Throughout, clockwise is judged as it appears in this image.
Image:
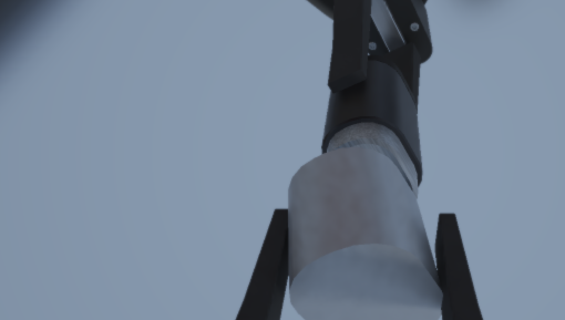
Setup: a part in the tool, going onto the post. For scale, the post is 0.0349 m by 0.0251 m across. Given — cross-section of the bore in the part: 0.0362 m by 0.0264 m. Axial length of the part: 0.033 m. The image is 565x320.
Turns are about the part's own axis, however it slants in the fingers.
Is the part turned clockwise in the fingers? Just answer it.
No
